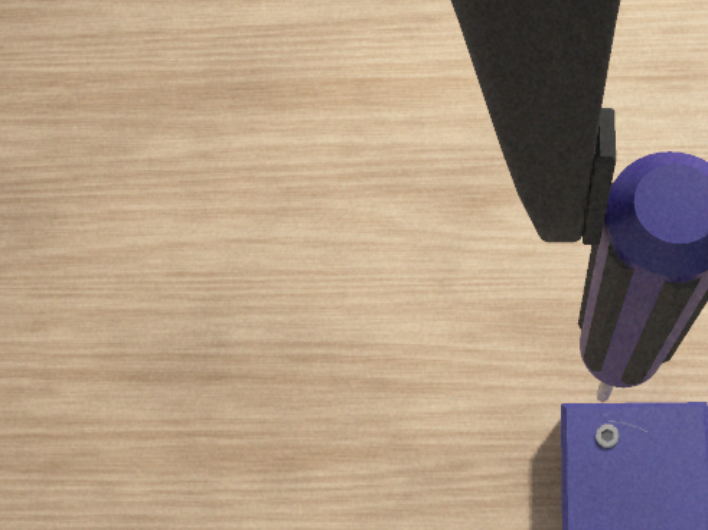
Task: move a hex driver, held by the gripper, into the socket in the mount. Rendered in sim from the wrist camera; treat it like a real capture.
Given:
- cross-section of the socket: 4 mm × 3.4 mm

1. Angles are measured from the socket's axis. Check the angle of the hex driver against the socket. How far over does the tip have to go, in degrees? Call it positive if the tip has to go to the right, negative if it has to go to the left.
+3.2°
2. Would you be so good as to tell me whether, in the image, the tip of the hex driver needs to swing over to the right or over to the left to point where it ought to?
It needs to swing 3.2° over to the right.
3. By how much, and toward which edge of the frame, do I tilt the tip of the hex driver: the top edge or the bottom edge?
3.6° toward the bottom edge
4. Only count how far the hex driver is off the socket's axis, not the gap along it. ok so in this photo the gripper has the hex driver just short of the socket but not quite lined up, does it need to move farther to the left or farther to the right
farther to the right
